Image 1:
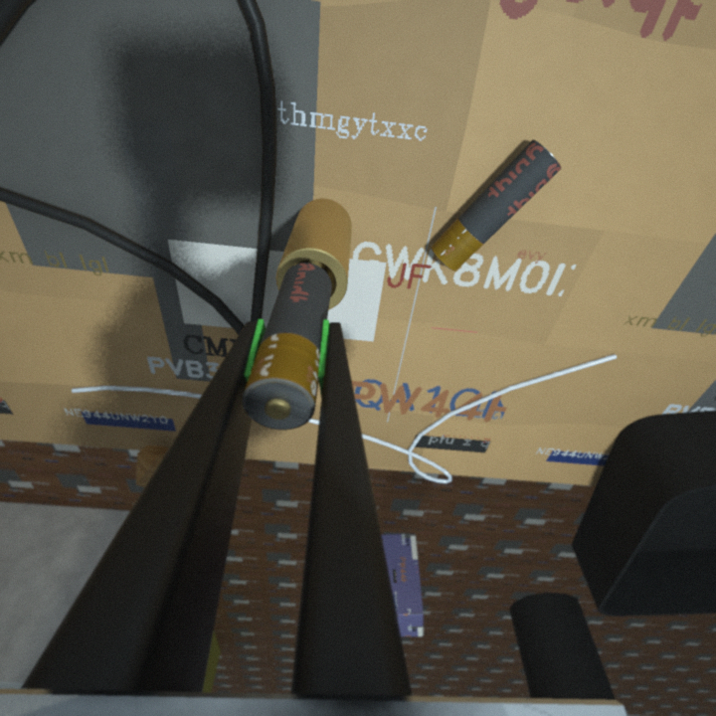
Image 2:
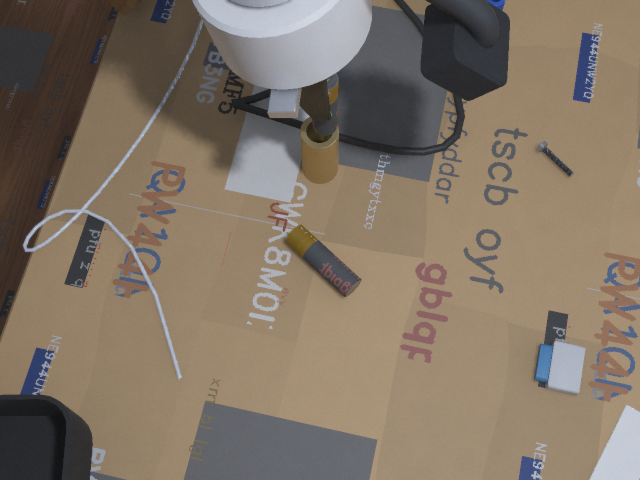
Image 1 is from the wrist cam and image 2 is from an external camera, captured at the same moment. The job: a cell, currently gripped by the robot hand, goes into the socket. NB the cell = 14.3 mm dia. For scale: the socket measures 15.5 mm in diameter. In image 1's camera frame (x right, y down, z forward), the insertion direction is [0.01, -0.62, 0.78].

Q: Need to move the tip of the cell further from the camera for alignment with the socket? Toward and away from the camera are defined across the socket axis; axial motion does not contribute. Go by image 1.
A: yes

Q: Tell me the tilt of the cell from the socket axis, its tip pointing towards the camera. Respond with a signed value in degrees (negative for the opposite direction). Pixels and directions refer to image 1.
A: 0.0

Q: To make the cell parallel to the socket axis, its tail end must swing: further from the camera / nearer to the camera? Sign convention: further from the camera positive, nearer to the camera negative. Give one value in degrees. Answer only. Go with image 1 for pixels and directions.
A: 0.0

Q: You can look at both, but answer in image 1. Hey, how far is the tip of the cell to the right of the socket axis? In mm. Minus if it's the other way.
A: -1.2
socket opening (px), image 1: (311, 282)
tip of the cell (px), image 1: (307, 284)
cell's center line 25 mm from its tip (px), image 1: (295, 333)
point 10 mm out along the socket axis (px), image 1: (308, 299)
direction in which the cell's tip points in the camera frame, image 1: [0.01, -0.62, 0.78]
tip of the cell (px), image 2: (325, 125)
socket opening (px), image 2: (319, 131)
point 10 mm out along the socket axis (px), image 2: (319, 122)
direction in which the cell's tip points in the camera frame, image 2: [0.01, 0.37, 0.93]
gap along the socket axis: 7.3 mm
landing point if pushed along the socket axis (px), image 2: (325, 131)
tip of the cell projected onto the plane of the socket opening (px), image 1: (310, 273)

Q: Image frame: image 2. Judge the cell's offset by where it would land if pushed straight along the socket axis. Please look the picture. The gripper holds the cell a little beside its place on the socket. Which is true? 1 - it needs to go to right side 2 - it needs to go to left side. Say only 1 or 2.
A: 2
